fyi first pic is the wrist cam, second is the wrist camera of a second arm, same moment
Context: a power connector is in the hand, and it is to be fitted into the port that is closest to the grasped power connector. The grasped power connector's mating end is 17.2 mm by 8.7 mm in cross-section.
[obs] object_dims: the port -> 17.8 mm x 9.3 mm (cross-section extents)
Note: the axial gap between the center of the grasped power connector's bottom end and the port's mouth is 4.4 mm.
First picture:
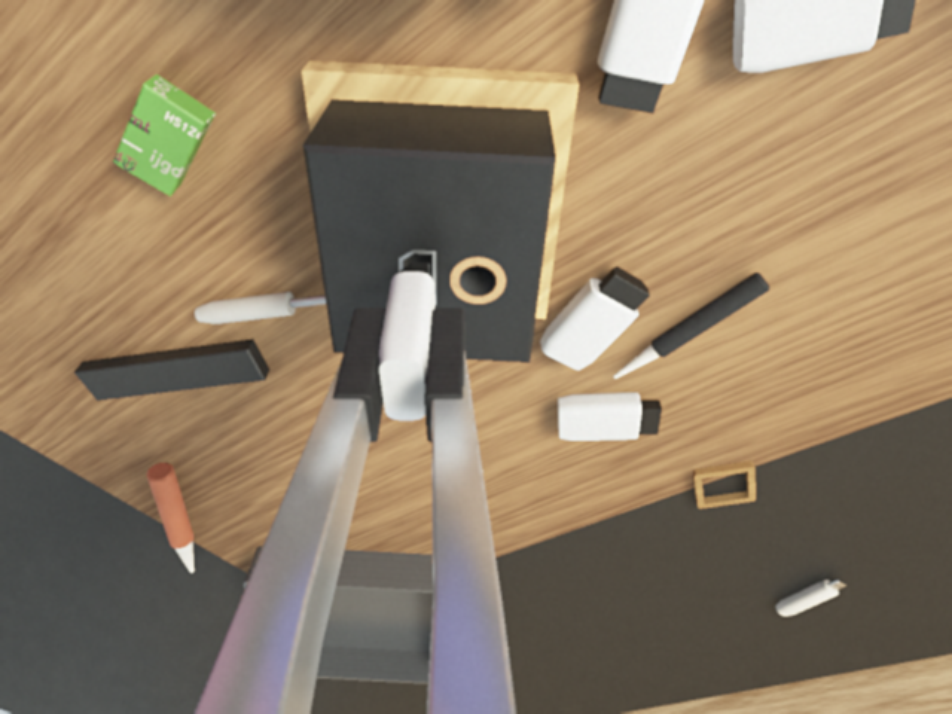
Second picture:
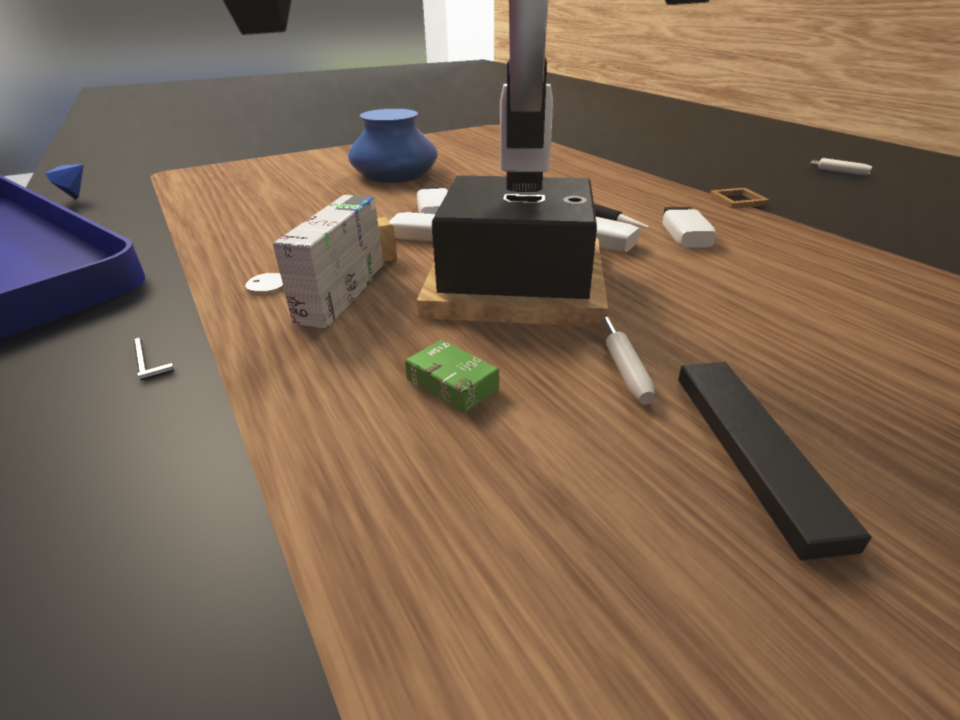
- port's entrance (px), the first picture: (417, 278)
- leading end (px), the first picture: (416, 286)
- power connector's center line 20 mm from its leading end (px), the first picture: (411, 327)
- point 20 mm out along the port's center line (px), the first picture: (410, 317)
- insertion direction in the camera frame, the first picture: [0.04, -0.65, 0.76]
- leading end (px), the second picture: (524, 189)
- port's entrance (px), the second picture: (524, 198)
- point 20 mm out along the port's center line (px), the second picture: (525, 156)
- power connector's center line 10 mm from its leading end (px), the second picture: (524, 168)
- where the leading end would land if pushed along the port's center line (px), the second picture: (524, 198)
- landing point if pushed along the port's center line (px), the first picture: (418, 278)
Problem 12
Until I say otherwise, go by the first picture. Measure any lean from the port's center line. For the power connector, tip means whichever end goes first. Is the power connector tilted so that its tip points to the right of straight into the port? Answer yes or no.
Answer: no
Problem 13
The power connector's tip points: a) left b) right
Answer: a
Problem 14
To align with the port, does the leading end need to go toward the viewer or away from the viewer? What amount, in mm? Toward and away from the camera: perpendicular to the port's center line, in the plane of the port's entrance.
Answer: 0.0 mm
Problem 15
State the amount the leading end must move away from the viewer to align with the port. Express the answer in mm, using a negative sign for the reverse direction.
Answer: 0.0
